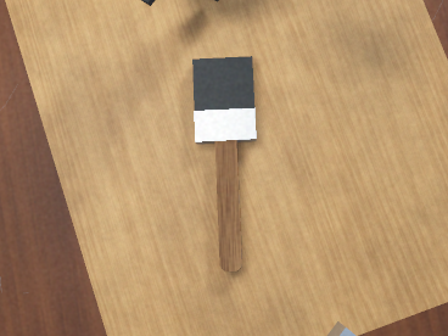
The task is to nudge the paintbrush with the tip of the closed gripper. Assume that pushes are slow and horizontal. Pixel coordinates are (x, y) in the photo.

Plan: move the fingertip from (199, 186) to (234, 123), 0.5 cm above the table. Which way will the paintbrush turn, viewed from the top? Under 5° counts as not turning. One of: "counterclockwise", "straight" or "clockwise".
straight
